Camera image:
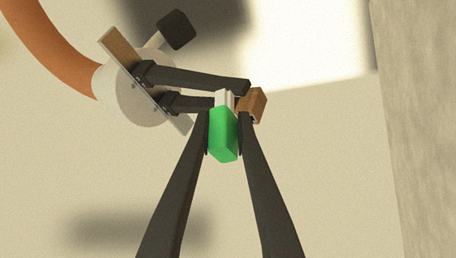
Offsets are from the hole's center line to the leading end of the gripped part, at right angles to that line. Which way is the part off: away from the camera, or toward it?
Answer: toward

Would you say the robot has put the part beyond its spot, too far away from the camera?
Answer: No

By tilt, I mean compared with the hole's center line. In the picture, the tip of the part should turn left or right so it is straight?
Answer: right

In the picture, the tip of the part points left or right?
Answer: left

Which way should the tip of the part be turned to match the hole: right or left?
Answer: Right

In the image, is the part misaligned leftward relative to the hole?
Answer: Yes

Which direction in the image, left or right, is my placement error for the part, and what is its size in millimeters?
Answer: Left, 19 mm

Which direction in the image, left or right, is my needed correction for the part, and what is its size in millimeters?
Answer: Right, 19 mm

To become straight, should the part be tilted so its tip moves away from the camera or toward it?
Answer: It should be tilted so its tip moves toward the camera.

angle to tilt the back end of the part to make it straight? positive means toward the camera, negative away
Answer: -5°

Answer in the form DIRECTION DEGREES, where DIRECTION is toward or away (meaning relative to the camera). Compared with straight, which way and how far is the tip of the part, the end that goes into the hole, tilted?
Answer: away 5
